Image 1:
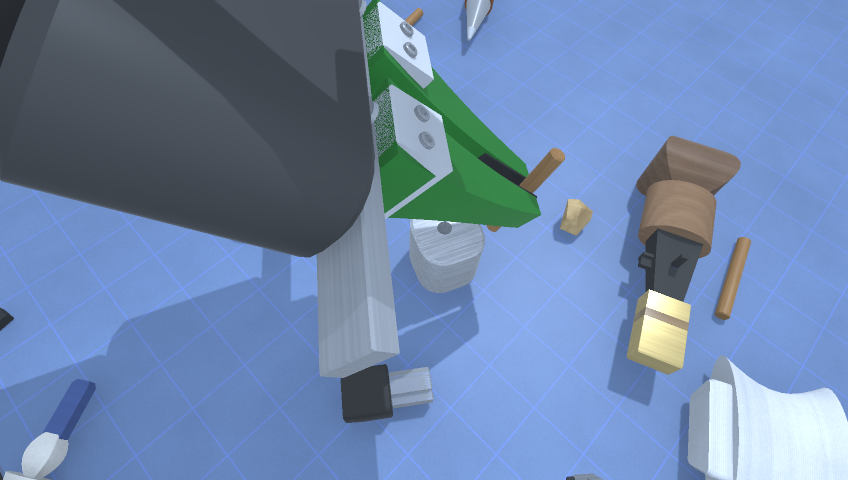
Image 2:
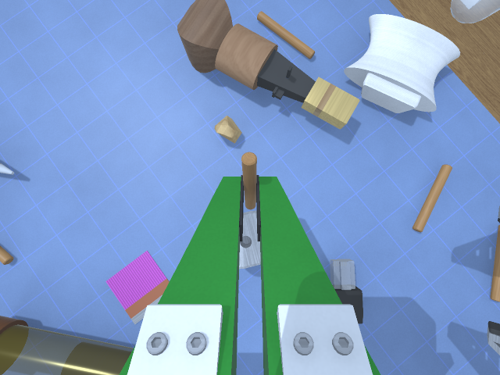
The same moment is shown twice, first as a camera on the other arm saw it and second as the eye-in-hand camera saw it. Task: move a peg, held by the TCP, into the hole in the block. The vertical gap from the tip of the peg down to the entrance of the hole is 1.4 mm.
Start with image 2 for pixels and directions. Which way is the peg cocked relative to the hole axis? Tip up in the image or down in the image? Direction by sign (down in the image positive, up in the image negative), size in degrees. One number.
20
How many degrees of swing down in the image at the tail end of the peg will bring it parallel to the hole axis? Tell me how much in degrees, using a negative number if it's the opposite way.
20
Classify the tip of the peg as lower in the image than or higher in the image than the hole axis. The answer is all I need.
higher
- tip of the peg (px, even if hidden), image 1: [491, 226]
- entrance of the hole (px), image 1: [444, 227]
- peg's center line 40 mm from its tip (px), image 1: [552, 160]
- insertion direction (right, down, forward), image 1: [-0.03, 0.49, 0.87]
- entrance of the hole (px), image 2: [245, 241]
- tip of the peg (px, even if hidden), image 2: [250, 204]
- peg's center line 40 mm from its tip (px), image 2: [249, 162]
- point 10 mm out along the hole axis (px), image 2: [245, 244]
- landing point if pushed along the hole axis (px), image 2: [250, 204]
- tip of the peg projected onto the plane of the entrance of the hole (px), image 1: [491, 228]
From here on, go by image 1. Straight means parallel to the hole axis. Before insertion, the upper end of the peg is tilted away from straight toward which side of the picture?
Right
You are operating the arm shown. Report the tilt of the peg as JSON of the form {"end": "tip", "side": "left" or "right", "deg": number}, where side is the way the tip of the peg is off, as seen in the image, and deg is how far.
{"end": "tip", "side": "left", "deg": 18}
